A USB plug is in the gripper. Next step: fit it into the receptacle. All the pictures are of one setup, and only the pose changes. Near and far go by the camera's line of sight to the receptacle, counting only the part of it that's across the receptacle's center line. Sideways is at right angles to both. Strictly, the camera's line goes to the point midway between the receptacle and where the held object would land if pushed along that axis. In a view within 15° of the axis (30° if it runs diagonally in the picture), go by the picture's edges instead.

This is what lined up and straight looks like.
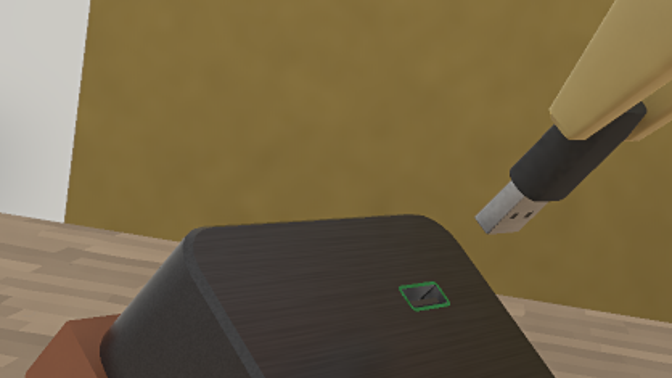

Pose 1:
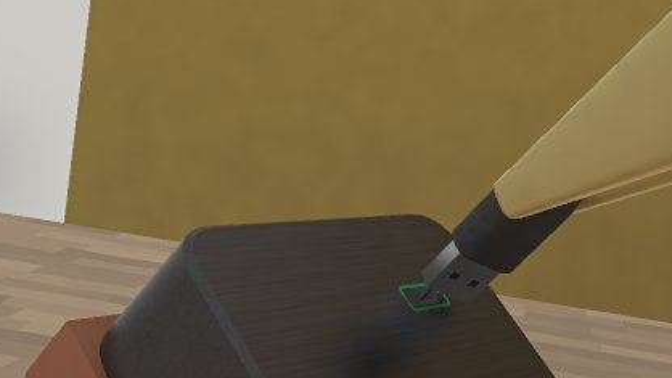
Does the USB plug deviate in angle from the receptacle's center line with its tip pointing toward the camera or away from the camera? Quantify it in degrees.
0 deg

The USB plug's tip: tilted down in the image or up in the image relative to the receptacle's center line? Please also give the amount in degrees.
0 deg

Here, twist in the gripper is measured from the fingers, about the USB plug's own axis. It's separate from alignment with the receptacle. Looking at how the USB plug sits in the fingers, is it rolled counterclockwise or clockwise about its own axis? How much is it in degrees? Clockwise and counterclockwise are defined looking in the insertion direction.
clockwise, 28 deg
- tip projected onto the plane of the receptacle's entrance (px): (436, 296)
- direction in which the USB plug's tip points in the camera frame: [-0.59, 0.67, 0.46]

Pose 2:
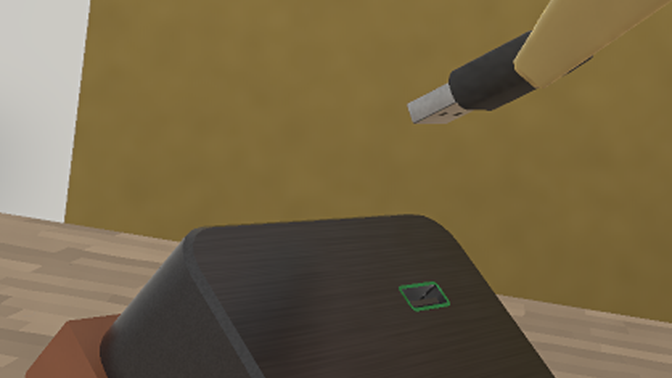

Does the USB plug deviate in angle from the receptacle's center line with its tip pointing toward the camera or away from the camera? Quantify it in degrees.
away, 8 deg

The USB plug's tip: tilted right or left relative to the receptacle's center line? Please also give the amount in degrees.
left, 18 deg

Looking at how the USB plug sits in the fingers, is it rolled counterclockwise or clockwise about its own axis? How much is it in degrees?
clockwise, 26 deg
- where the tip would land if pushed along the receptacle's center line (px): (354, 193)
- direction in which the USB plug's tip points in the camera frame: [-0.73, 0.37, 0.58]

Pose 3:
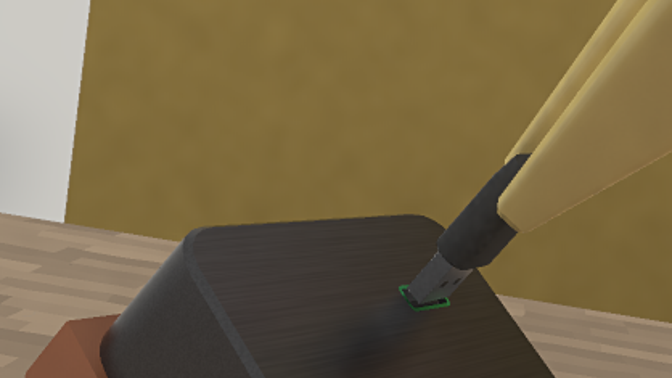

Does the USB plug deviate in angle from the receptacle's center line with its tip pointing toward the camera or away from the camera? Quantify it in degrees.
toward, 2 deg

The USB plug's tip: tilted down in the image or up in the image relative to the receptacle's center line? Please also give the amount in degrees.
down, 3 deg

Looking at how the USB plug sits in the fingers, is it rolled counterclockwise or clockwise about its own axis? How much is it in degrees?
clockwise, 30 deg
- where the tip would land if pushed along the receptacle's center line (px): (424, 295)
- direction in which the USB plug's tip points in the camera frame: [-0.56, 0.71, 0.42]
